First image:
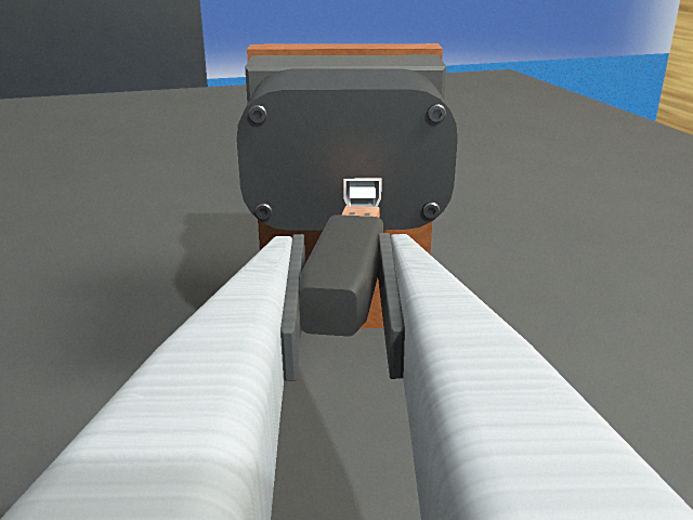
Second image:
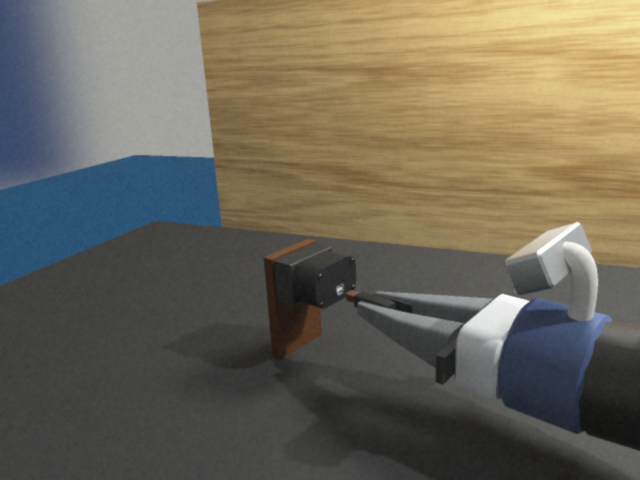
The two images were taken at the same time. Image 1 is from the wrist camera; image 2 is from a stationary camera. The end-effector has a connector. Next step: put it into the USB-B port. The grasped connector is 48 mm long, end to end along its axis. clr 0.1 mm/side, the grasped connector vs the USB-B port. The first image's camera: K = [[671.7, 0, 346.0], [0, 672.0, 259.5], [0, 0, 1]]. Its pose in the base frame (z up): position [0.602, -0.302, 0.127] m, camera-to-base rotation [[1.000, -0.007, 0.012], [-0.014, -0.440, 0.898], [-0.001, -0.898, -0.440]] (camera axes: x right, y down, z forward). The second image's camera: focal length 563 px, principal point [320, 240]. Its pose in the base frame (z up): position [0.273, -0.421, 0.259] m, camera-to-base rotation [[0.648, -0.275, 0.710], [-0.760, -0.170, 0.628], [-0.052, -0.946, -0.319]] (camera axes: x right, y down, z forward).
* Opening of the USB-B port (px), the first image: [362, 195]
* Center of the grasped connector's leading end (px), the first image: [362, 220]
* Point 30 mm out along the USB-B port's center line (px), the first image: [367, 245]
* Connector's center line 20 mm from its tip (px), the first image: [350, 251]
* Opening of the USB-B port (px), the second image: [340, 289]
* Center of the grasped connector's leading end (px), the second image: [348, 295]
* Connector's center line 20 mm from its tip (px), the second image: [365, 301]
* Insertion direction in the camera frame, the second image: [-0.76, -0.17, 0.63]
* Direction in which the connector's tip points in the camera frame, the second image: [-0.64, -0.15, 0.75]
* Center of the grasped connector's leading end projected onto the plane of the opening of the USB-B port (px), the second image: [340, 293]
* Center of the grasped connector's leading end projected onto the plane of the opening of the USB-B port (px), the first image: [361, 206]
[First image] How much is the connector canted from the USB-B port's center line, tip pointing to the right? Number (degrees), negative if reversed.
9
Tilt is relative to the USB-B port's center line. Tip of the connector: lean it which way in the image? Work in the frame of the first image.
Left
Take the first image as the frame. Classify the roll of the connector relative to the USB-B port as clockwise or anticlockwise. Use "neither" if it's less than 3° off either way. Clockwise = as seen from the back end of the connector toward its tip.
neither
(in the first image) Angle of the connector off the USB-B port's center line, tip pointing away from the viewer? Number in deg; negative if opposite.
4
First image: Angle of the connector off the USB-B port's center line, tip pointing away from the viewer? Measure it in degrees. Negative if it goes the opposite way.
4
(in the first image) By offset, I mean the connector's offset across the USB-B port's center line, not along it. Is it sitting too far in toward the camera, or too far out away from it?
Too far out away from it
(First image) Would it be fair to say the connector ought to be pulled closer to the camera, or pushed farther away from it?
pulled
